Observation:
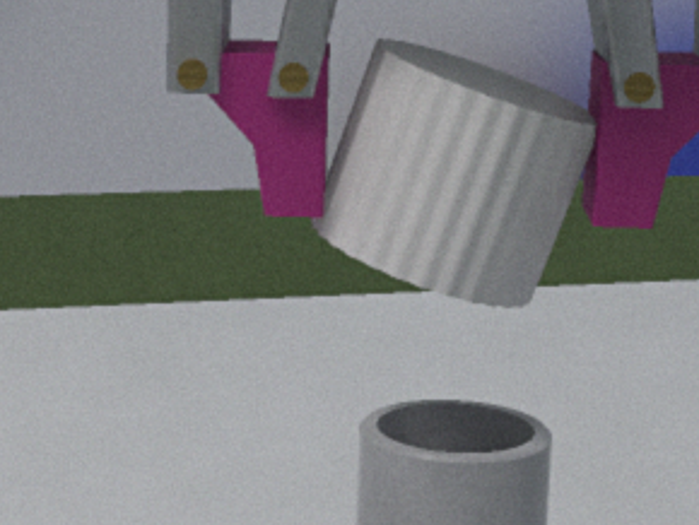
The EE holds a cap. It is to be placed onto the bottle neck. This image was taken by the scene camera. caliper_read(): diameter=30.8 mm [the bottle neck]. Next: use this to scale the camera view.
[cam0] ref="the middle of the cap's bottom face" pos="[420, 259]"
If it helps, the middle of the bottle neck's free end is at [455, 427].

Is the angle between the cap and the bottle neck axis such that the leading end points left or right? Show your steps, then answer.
Leading end at [420, 259]
30 mm back along its center line: [488, 80]
If it were straight, that would be at [428, 69]
The difference has a component of 60.3 px right
At about 6.56 px/mm, that's 60.3 / 6.56 = 9.2 mm
Its tail end leans asin(9.2 / 30) = 18° that way, so its leading end points left
Answer: left
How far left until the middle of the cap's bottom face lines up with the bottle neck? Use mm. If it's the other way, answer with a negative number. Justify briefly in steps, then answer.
Leading end at [420, 259], bottle neck at [455, 427]
Gap along the axis ≈ 27.5 mm
Pushed straight on, it lands at [413, 426]
Its miss has a component of 41.7 px left
Scale that way ≈ 6.28 px/mm
Offset = 41.7 / 6.28 = 6.6 mm
Answer: -6.6
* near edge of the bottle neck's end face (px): [455, 457]
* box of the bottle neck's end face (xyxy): [363, 399, 548, 457]
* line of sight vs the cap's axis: 78°
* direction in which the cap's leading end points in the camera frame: [-0.32, 0.92, 0.24]
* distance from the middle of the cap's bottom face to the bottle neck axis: 6.7 mm
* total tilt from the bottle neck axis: 18°
